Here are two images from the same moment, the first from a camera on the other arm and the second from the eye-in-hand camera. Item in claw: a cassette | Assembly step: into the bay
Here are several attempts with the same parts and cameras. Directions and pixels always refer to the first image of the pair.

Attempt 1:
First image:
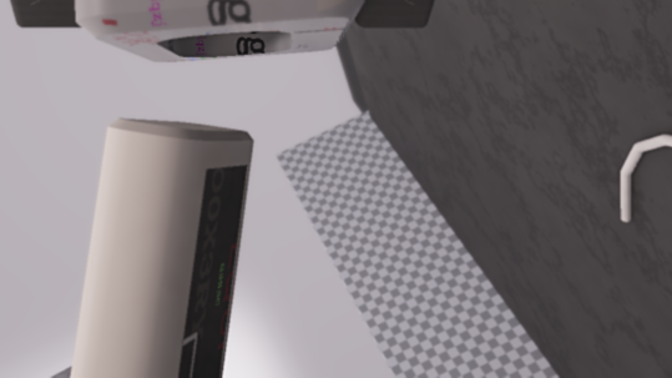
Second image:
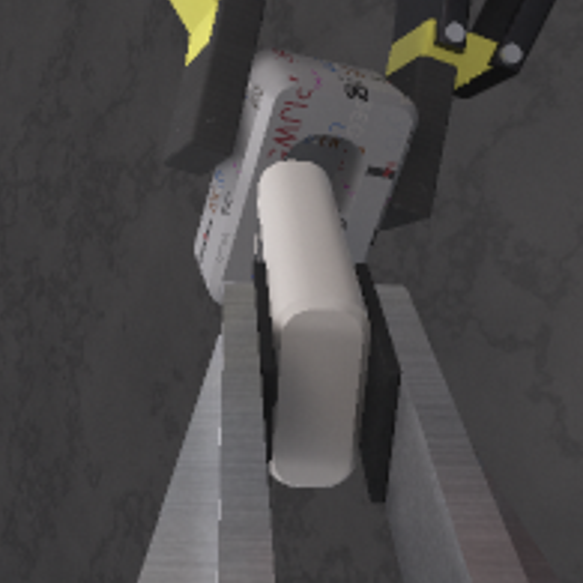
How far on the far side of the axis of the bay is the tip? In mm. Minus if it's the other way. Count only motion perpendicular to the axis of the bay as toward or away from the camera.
0.9
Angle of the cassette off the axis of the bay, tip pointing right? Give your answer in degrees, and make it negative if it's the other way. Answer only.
11.6

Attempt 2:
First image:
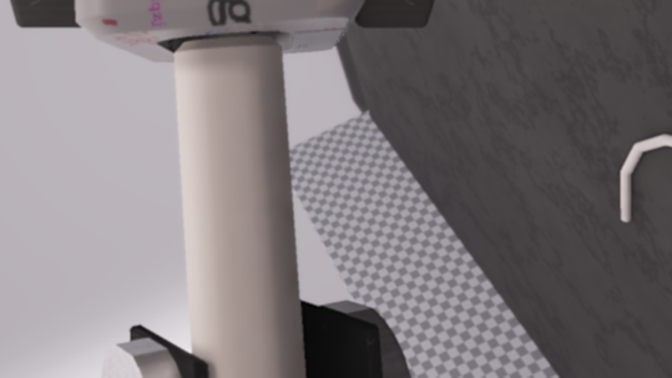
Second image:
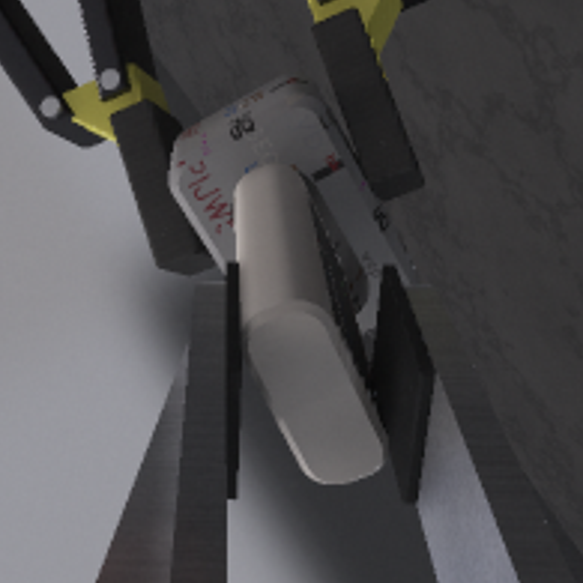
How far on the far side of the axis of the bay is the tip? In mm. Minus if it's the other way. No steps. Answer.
-4.2
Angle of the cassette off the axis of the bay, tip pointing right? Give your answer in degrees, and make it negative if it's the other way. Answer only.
0.2

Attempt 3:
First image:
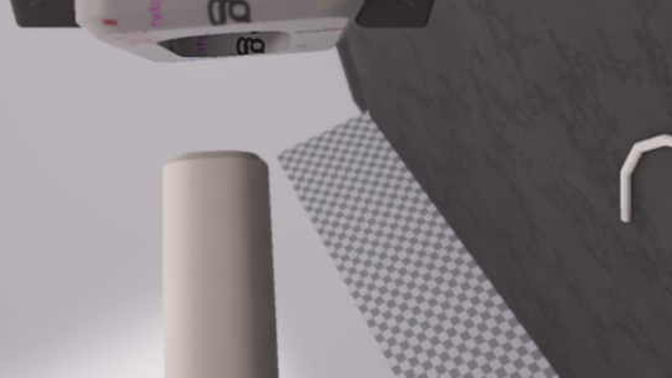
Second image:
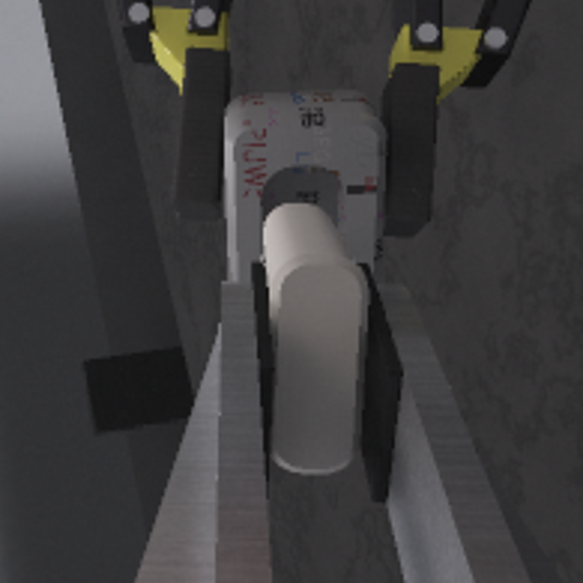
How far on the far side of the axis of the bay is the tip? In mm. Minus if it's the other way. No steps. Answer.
0.2
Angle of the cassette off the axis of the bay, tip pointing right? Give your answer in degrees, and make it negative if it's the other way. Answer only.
2.0

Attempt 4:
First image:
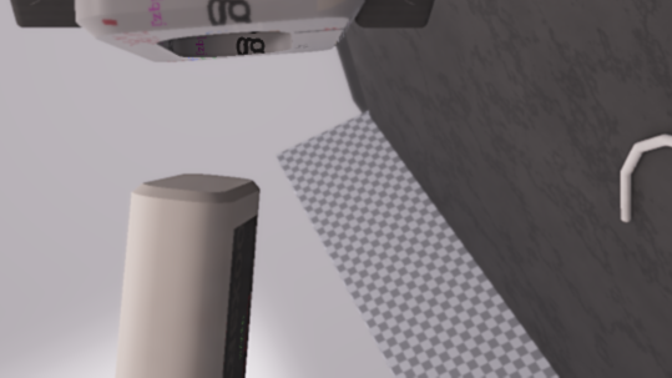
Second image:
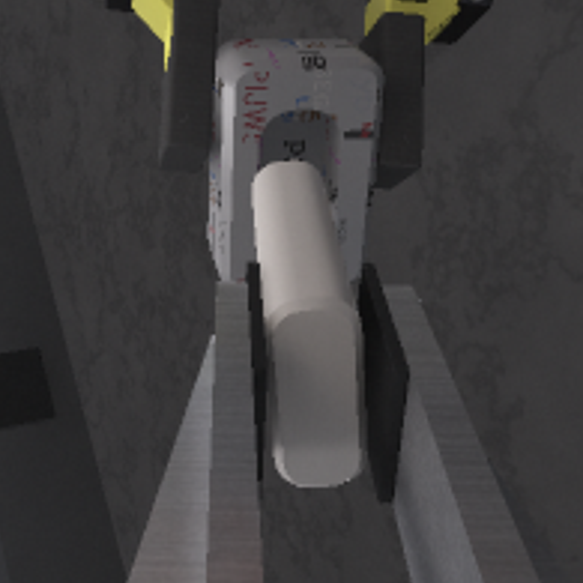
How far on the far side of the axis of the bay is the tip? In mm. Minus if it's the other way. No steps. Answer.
2.3
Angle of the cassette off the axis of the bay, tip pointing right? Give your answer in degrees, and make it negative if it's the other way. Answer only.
8.6

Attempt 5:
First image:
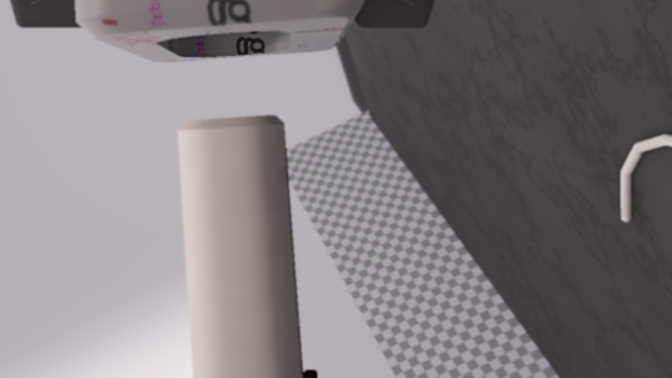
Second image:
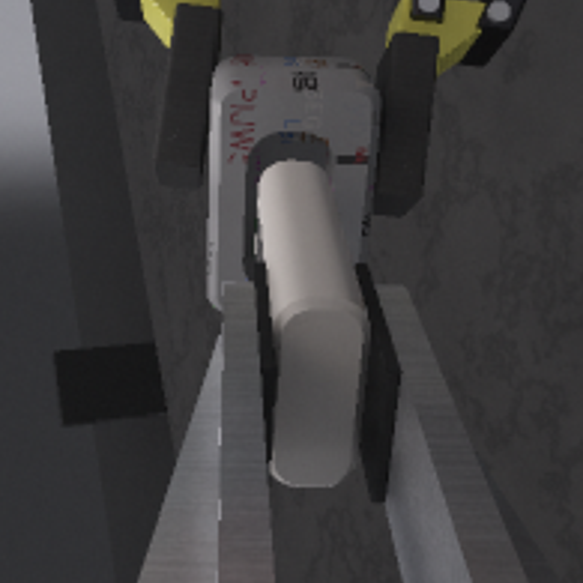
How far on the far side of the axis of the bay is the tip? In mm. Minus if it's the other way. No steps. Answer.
0.0
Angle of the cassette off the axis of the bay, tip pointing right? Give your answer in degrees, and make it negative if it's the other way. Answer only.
0.0
